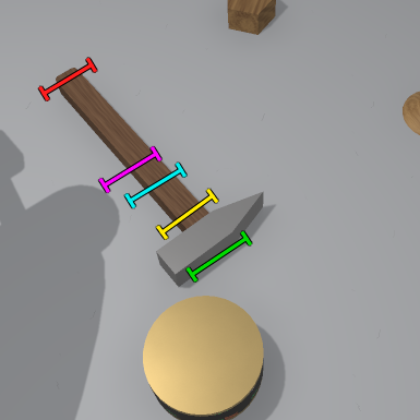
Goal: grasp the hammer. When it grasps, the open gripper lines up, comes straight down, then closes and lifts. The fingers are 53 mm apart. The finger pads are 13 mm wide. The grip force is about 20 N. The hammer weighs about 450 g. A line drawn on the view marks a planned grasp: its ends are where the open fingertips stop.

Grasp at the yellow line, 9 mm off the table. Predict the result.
It's held firmly, and lifts cleanly.
